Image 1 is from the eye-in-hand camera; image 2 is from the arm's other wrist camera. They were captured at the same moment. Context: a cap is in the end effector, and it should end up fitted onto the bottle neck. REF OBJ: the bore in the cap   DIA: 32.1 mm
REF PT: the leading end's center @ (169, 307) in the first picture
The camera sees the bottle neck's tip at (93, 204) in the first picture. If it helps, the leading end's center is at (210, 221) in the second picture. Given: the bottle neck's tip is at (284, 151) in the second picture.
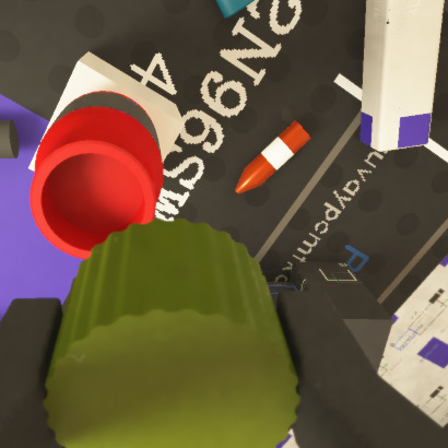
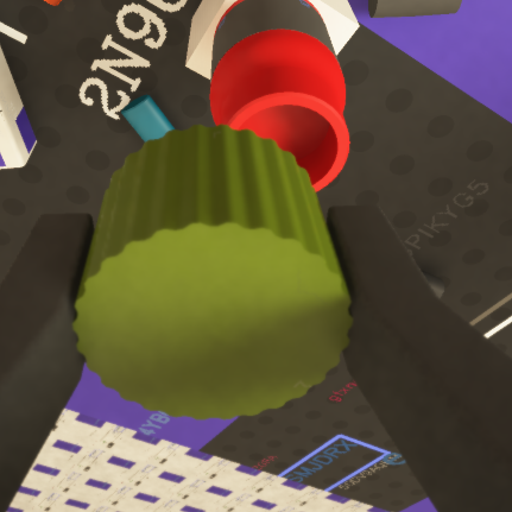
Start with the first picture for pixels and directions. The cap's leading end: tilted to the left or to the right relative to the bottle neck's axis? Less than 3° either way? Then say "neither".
neither
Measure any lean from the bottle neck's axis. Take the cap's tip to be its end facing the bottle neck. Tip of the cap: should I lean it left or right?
Left.
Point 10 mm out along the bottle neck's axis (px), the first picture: (90, 219)
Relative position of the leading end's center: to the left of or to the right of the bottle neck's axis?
Right
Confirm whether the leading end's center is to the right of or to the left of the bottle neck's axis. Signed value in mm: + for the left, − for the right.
-17
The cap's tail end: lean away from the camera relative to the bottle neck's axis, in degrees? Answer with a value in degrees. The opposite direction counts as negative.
5
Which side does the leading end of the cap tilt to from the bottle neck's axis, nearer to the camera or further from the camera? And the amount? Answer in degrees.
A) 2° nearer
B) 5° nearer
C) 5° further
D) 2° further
B
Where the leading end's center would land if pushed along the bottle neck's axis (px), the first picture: (161, 235)
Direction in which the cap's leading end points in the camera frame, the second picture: [-0.02, -0.55, 0.83]
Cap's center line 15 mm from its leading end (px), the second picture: (212, 279)
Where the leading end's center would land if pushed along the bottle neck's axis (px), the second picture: (215, 118)
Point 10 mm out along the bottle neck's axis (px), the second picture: (287, 177)
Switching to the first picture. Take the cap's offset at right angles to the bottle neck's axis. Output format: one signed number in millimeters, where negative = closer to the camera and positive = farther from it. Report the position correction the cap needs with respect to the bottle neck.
-7
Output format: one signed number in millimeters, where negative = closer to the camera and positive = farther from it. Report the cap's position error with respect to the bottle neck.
7
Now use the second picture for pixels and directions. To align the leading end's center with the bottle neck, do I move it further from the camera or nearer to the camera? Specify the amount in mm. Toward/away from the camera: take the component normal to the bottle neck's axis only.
10 mm further
